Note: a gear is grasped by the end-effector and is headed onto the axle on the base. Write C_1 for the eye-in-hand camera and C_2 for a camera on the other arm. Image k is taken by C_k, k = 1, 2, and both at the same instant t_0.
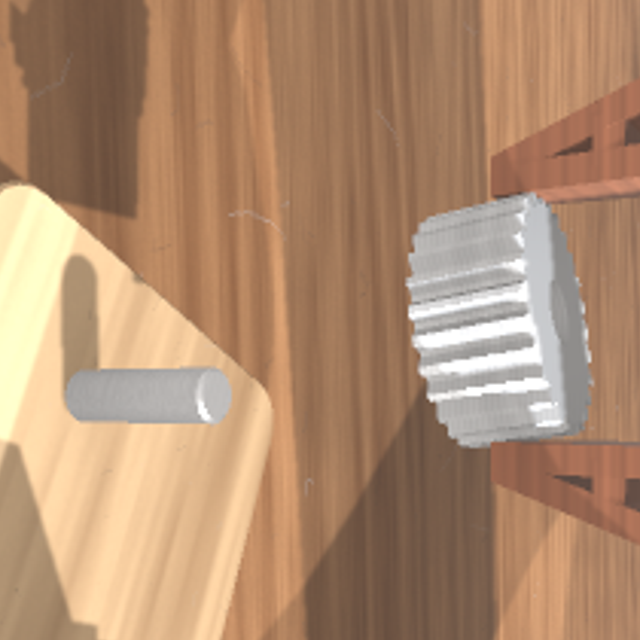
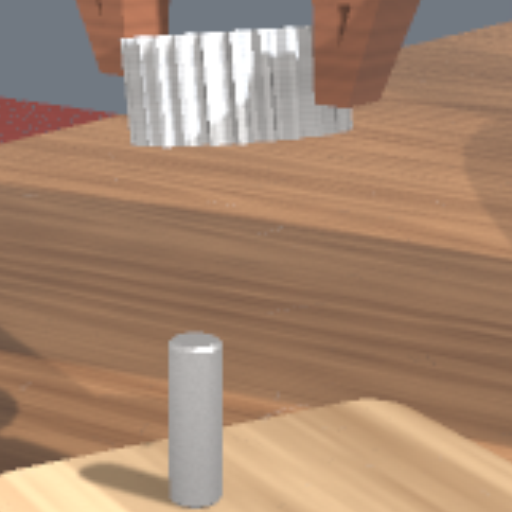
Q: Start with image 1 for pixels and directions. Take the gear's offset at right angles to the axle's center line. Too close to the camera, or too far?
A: Too far.
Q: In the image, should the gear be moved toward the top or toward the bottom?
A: Bottom
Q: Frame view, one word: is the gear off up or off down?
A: up
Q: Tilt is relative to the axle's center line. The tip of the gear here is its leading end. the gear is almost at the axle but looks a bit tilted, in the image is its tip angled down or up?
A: its tip is angled down.
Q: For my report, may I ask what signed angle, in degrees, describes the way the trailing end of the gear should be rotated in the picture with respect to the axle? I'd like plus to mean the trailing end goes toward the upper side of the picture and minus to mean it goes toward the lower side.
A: -8.3°
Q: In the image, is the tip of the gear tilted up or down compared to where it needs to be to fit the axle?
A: down
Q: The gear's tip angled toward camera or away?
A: toward
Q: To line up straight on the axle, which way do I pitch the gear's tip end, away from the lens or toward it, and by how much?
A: Away from the lens, 3.2°
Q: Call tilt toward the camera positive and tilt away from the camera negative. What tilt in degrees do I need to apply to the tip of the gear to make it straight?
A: -3.2°
